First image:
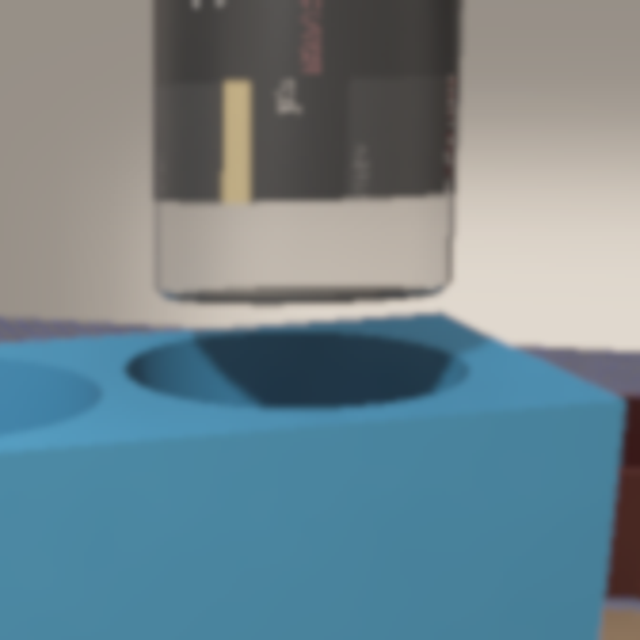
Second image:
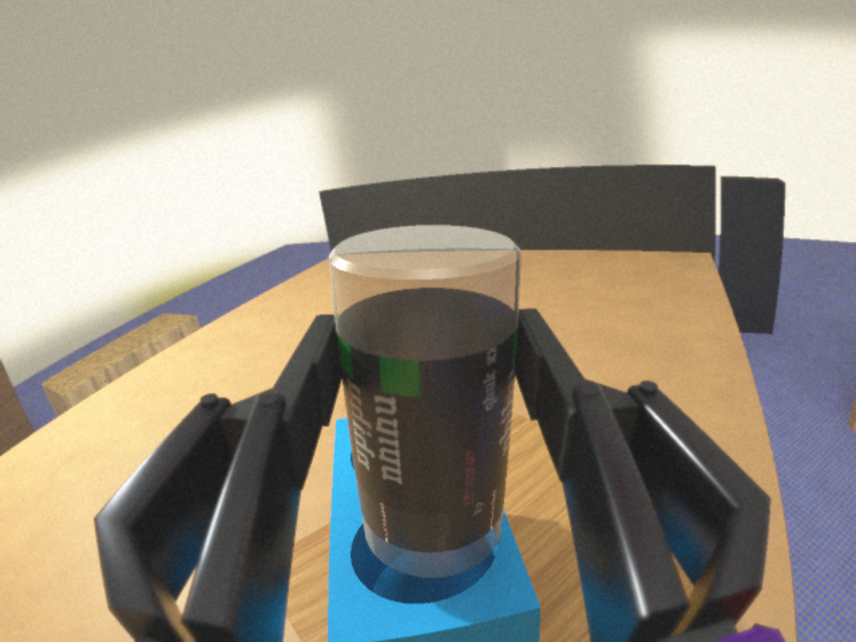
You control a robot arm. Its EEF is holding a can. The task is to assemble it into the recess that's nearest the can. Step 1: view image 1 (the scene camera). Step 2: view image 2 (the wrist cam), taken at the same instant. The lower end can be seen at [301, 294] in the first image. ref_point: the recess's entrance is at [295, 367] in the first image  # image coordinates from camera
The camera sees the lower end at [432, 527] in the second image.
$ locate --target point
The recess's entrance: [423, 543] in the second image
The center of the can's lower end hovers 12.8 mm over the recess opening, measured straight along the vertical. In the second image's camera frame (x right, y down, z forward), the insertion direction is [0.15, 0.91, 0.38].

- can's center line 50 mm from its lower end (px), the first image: [306, 21]
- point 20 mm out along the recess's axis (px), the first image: [299, 263]
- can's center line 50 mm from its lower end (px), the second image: [430, 437]
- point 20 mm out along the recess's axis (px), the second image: [415, 513]
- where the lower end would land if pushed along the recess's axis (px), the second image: [436, 545]
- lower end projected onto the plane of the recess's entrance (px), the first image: [299, 360]

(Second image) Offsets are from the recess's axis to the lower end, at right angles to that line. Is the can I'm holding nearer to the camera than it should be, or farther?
It's nearer than it should be.

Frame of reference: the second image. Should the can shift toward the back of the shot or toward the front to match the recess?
Toward the back

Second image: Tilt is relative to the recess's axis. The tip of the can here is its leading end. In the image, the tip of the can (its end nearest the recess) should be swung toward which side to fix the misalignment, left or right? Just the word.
right

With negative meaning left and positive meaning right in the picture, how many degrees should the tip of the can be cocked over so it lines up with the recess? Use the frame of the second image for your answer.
7°

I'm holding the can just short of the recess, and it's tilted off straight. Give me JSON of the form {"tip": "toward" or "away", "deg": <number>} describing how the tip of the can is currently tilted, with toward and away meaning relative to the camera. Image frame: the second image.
{"tip": "away", "deg": 2}

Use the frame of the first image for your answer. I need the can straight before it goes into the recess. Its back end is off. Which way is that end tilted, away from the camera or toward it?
Away from the camera.

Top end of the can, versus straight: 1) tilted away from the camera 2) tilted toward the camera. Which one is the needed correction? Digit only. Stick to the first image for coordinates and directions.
2
